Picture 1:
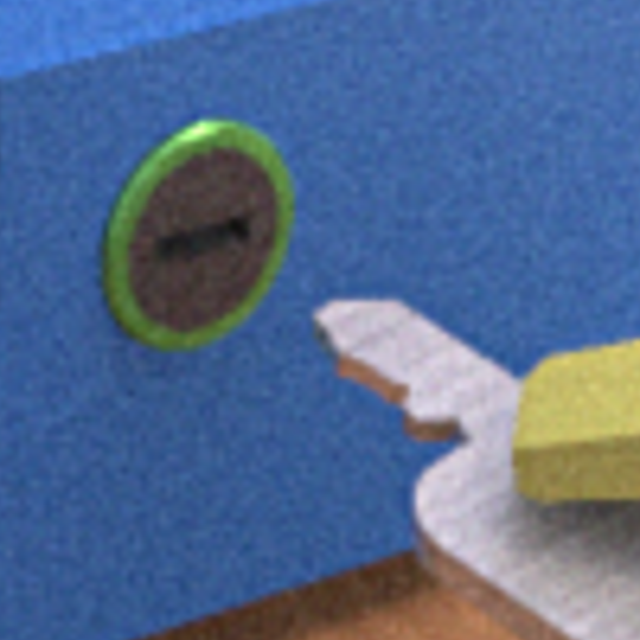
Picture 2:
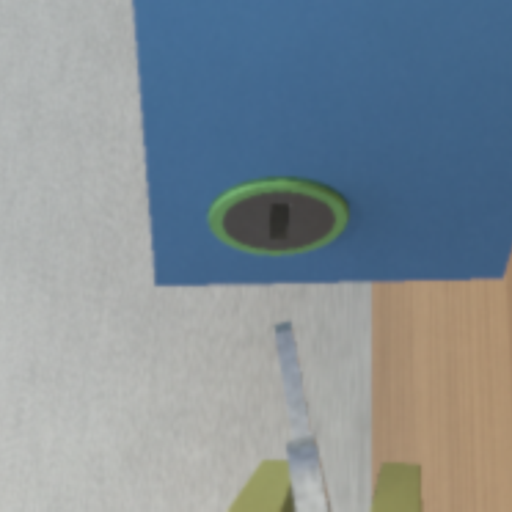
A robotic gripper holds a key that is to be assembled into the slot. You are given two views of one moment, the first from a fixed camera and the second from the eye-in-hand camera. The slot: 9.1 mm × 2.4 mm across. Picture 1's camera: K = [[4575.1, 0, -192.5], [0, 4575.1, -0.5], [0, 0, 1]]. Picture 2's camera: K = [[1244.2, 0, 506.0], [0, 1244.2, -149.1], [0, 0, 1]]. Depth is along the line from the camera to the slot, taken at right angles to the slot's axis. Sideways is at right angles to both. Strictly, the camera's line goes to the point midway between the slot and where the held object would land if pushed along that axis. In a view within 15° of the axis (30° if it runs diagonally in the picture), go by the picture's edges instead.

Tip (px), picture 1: [326, 317]
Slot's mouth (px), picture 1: [204, 239]
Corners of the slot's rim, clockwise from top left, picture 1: [157, 237], [251, 212], [249, 241], [156, 267]
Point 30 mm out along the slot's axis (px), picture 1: [474, 377]
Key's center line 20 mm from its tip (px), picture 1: [527, 451]
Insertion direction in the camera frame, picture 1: [-0.57, -0.28, 0.77]
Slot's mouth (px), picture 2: [279, 221]
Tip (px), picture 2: [283, 328]
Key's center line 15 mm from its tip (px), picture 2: [304, 445]
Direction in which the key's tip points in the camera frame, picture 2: [-0.29, -0.61, 0.74]
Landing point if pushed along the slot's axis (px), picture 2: [286, 222]
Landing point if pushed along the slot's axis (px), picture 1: [201, 252]
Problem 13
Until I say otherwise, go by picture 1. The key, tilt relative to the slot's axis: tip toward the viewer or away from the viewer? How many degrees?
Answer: 10° toward
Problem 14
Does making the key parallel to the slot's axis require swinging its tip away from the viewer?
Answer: Yes
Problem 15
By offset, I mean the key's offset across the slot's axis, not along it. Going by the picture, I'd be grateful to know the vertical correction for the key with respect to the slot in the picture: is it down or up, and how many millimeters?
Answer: Up, 1 mm
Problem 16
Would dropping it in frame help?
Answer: No
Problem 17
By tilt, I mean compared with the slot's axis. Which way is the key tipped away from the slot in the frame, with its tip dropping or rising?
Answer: rising
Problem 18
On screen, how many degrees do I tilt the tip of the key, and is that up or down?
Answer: 6°, down
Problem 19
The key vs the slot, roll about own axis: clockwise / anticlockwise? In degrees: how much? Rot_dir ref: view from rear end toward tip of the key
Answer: 8° anticlockwise
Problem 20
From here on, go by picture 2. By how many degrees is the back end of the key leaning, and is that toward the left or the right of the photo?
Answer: 10°, toward the right.
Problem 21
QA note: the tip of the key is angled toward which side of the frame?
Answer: Left
